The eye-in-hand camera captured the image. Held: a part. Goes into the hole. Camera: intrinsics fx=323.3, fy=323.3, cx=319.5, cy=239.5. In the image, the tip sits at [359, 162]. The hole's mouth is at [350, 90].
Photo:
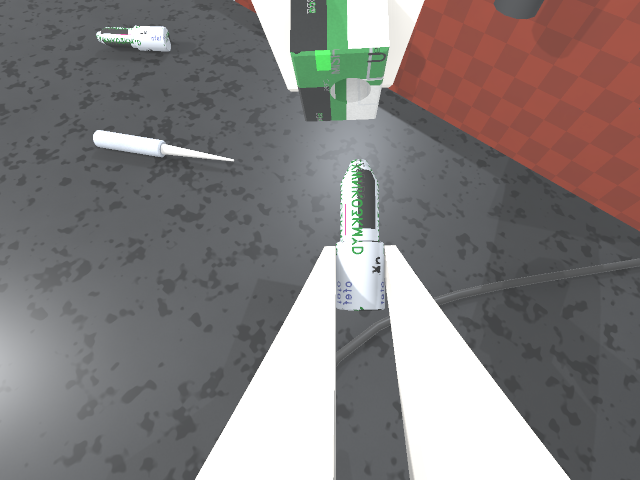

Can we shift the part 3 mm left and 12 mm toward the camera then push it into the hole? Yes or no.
Yes. It's already straight, so go ahead.
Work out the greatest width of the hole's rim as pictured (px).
41 px
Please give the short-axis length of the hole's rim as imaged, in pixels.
24 px
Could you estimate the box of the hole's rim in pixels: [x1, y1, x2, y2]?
[330, 77, 371, 102]
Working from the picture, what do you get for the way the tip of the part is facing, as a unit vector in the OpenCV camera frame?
[0.01, -0.99, 0.12]
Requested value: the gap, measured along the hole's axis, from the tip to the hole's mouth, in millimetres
24 mm
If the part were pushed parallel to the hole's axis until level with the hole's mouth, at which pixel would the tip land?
[357, 107]
